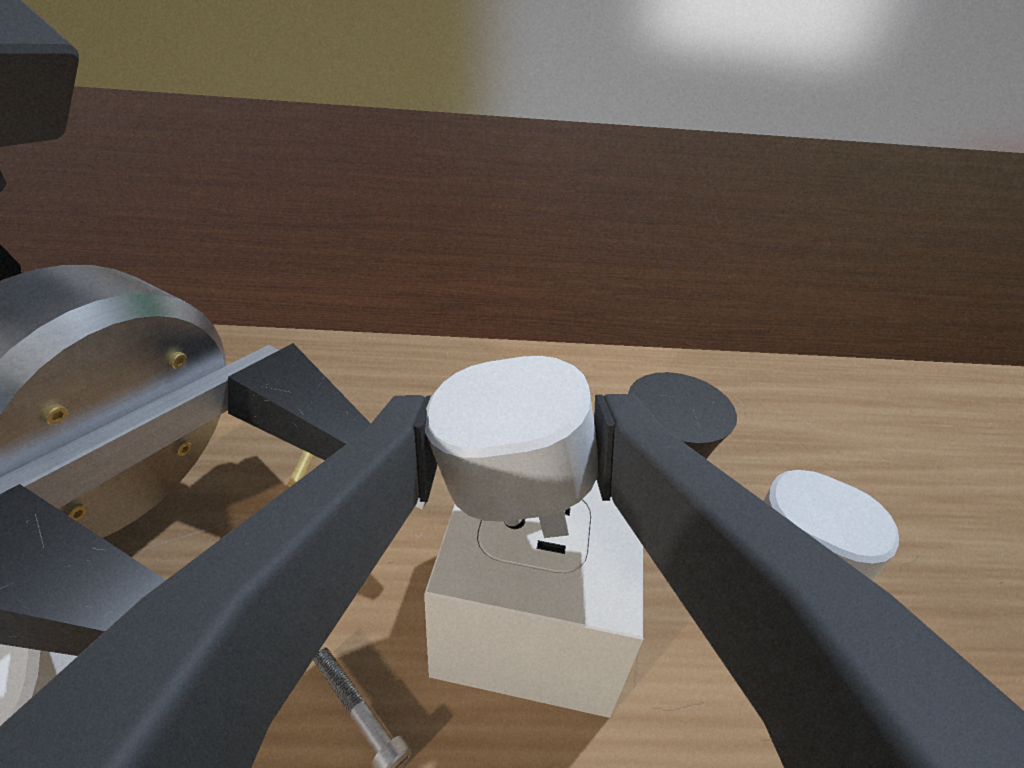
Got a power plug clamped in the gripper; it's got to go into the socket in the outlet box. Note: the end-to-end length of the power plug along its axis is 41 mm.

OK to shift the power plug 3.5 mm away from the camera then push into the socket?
Not yet. Swing the power plug's top 14° right and 3° away from the camera, pivoting on its bottom. Twist it 10° clockwise, as seen from its top. Then make that move, and push it straight in.
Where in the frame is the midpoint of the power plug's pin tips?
(535, 517)
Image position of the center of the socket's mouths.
(535, 524)
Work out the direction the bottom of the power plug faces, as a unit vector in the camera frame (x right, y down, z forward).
[0.18, 0.76, 0.62]
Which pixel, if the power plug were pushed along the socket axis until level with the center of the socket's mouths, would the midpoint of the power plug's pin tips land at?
(532, 534)
